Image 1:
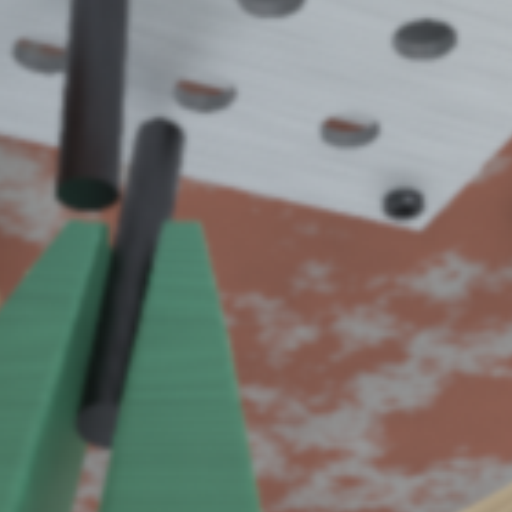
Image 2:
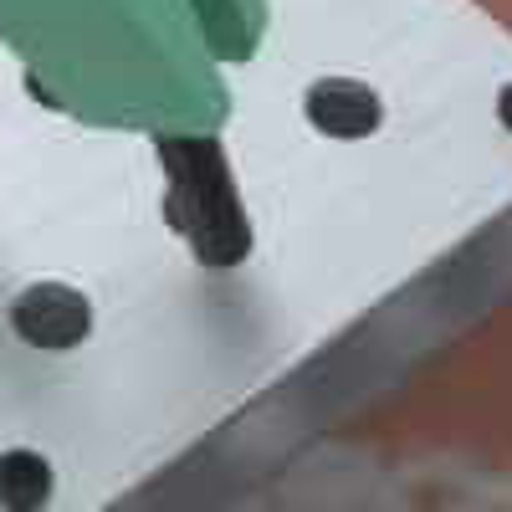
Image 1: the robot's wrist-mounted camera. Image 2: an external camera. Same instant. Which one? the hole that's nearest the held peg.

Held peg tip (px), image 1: (160, 138)
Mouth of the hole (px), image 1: (204, 93)
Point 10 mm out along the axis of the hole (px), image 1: (203, 172)
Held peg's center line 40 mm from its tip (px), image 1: (109, 413)
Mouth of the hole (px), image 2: (200, 209)
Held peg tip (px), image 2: (223, 243)
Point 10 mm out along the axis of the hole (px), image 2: (212, 135)
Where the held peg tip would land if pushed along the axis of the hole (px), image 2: (219, 266)
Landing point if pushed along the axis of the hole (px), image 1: (161, 113)

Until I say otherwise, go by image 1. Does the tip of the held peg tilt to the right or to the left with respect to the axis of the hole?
Right

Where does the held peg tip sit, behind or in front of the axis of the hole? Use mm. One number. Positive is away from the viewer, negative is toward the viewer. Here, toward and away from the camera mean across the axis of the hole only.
3.8

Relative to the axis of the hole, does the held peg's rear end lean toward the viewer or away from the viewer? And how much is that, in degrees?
Toward, 18.8 degrees

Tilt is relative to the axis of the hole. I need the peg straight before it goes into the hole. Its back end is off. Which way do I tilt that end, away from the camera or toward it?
Away from the camera.

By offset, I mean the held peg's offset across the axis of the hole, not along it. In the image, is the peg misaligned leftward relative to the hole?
Yes

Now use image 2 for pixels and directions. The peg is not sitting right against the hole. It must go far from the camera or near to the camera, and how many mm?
Far from the camera, by 5.4 mm.
